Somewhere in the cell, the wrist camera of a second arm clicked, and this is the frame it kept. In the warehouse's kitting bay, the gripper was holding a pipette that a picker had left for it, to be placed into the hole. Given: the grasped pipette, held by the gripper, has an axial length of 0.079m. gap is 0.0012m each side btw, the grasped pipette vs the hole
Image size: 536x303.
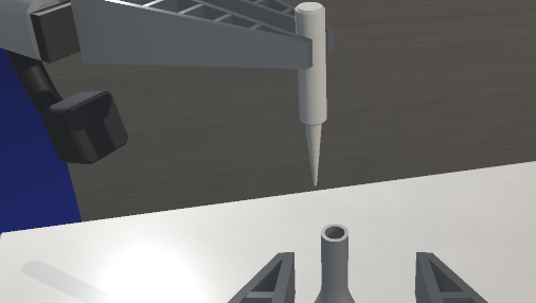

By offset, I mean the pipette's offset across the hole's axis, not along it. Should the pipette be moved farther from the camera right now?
Yes
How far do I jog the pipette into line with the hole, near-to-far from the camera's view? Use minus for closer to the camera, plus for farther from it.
+15 mm
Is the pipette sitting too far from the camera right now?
No
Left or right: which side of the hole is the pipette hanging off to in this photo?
left
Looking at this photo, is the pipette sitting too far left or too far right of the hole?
It's sitting too far left.
